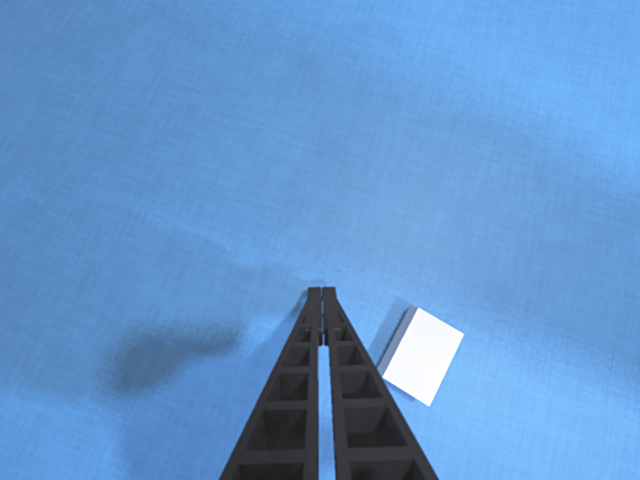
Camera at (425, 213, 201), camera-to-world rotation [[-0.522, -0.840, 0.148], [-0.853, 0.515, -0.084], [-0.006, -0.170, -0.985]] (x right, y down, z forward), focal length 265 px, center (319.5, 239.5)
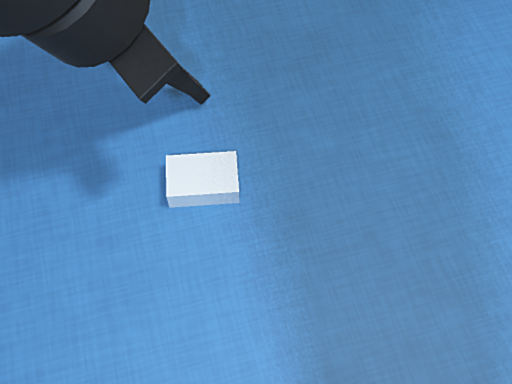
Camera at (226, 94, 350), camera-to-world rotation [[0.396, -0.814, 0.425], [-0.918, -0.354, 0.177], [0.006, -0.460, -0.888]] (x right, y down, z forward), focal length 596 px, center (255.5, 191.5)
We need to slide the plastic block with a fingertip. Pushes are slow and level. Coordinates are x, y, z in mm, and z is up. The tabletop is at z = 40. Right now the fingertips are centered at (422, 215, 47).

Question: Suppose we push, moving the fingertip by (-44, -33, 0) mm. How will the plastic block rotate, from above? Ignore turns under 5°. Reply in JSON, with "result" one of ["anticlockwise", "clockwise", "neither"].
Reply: {"result": "clockwise"}

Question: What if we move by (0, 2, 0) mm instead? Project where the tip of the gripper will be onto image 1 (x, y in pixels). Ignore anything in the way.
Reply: (318, 295)

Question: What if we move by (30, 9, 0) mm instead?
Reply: (281, 257)

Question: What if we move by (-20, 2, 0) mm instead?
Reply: (338, 326)

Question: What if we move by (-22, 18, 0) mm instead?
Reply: (314, 346)
